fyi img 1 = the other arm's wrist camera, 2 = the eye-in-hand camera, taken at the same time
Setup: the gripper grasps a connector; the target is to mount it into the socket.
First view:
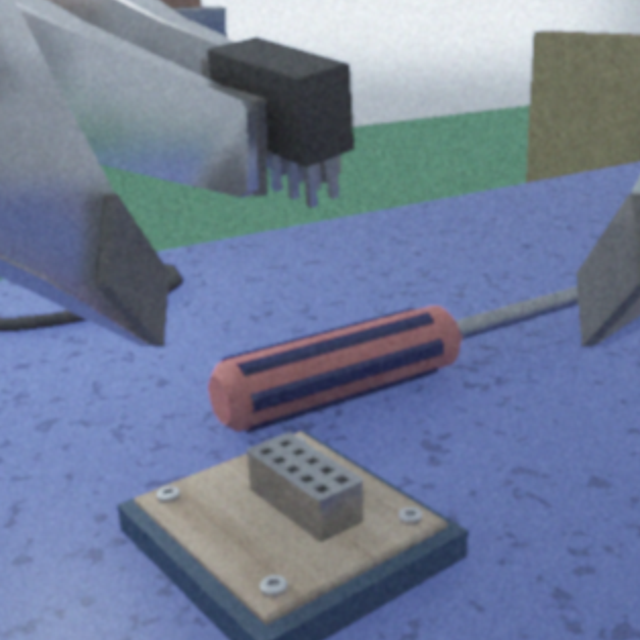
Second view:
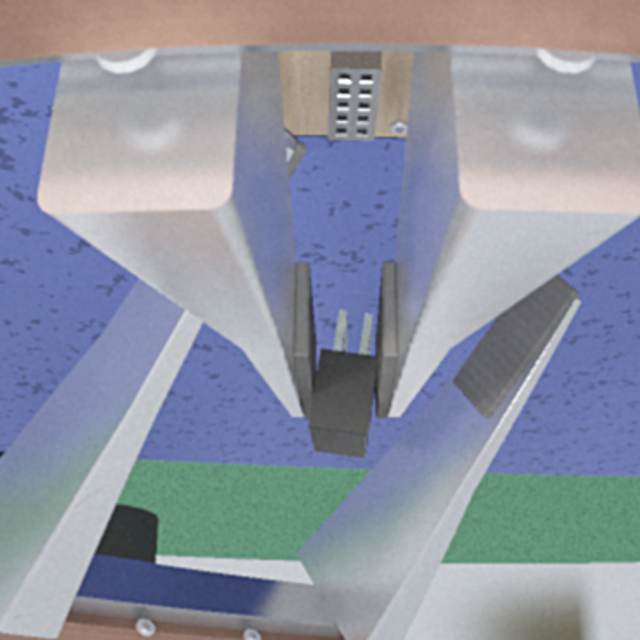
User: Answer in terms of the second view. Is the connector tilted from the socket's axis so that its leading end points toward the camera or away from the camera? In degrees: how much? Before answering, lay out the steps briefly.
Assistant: If it were straight, the connector would be seen about 64° from end-on
It's seen about 72° from end-on
Its tail end leans 72 - 64 = 8° away from the camera, so its leading end points toward the camera
So: toward, 8°

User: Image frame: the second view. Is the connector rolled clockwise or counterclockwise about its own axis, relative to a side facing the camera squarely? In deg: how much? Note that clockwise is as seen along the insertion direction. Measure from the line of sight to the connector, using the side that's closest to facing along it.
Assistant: counterclockwise, 3°

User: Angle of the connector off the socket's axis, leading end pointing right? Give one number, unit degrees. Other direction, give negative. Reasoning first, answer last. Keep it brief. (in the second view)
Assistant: Leading end at x=356, y=329
20 mm back along its center line: x=341, y=422
If it were straight, that would be at x=356, y=419
The difference has a component of 15.1 px left
At about 4.99 px/mm, that's 15.1 / 4.99 = 3.0 mm
Its tail end leans asin(3.0 / 20) = 9° that way, so its leading end points right
So: 9

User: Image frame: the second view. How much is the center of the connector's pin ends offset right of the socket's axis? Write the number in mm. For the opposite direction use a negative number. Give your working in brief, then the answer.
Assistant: Leading end at x=356, y=329, socket at x=353, y=106
Gap along the axis ≈ 59.9 mm
Pushed straight in, it lands at x=353, y=106
Its miss has a component of 0.0 px left
Scale that way ≈ 4.15 px/mm
Offset = 0.0 / 4.15 = 0.0 mm
So: 0.0

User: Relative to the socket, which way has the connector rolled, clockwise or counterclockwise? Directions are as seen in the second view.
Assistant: counterclockwise
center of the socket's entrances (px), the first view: x=302, y=464
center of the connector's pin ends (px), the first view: x=288, y=185
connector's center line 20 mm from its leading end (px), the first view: x=278, y=80
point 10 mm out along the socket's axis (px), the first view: x=300, y=422
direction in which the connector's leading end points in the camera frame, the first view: [0.04, 0.84, 0.53]
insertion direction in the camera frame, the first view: [0.02, 0.94, 0.35]
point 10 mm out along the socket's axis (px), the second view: x=354, y=138
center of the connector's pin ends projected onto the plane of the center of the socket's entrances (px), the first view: x=303, y=464
